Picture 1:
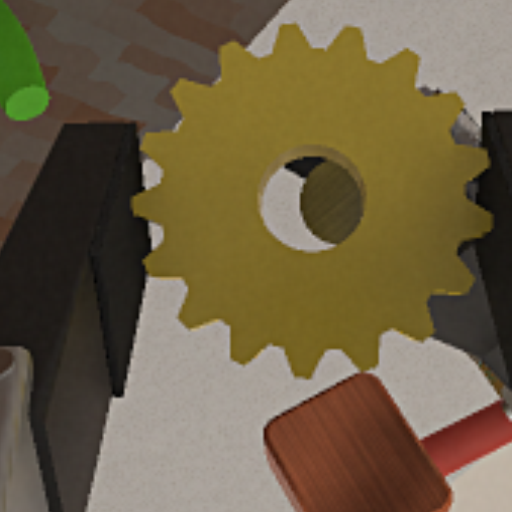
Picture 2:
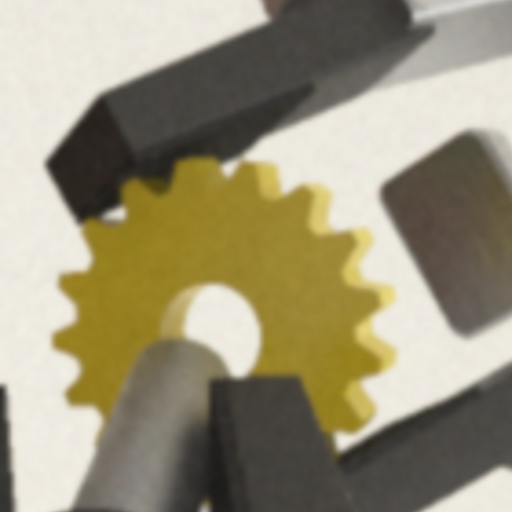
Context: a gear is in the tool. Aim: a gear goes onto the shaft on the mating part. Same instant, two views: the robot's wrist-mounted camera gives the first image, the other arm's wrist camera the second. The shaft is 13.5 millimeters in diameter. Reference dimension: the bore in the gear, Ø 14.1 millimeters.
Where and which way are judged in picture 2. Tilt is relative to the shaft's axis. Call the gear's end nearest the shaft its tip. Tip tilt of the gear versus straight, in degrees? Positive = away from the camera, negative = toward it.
-14°
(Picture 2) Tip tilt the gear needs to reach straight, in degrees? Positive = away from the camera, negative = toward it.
+14°
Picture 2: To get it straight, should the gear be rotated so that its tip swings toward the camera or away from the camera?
Away from the camera
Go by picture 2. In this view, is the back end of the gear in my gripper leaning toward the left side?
No
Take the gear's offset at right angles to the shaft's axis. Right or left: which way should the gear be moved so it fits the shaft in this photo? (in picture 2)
left
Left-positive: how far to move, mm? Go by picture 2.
1.4 mm
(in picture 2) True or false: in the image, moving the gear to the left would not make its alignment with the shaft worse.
True
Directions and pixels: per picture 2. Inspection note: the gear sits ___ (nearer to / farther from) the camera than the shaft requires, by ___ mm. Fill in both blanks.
Nearer to, 1.2 mm
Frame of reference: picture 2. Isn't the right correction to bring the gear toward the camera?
No
